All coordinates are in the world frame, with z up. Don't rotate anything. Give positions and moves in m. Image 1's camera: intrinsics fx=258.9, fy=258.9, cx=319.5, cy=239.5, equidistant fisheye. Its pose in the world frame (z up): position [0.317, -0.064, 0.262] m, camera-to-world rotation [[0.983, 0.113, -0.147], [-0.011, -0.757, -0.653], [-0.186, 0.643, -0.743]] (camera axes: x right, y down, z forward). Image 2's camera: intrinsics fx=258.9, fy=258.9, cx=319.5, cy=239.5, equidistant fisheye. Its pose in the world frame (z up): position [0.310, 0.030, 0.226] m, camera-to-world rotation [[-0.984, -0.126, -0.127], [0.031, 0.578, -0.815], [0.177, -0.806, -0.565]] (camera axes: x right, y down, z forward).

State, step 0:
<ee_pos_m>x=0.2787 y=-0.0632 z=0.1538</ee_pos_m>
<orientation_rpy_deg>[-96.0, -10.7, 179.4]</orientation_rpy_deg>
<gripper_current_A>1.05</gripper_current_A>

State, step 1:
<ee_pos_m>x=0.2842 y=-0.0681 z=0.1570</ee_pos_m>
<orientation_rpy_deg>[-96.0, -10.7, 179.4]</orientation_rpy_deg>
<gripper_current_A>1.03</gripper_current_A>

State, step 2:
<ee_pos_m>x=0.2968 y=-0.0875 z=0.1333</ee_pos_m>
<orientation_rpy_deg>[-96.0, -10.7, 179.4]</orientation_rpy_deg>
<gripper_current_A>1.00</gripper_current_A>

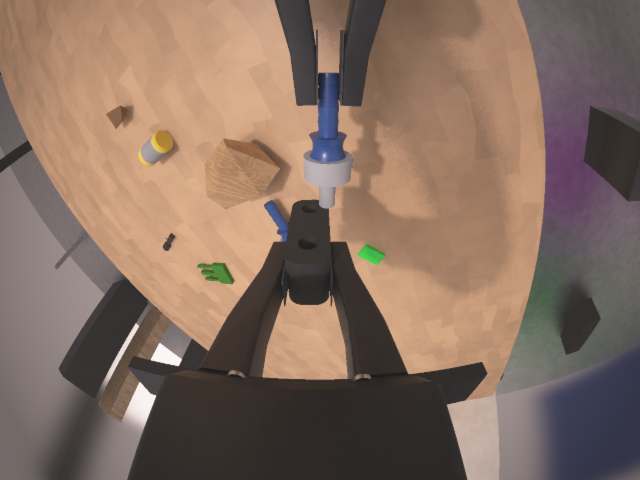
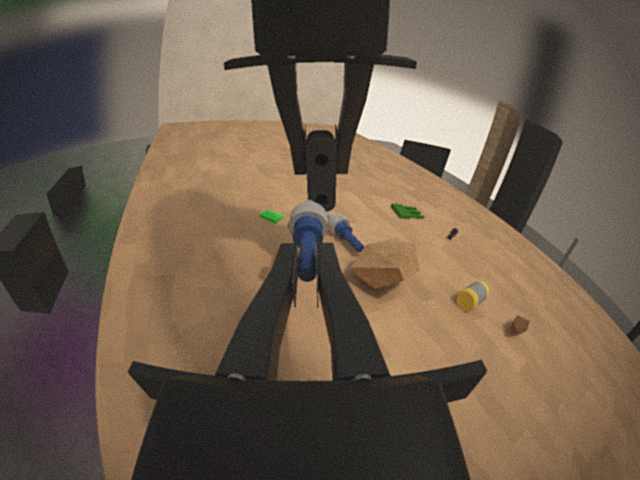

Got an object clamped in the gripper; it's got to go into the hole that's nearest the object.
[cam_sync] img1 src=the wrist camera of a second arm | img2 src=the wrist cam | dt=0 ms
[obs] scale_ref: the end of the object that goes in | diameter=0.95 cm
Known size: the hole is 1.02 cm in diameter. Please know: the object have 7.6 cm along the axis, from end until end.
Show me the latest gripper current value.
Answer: 1.00 A
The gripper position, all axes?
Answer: x=0.2968 y=-0.0875 z=0.1333
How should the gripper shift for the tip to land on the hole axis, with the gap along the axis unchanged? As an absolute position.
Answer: x=0.2877 y=-0.0872 z=0.1391
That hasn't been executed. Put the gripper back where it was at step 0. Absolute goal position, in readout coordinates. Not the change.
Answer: x=0.2787 y=-0.0632 z=0.1538
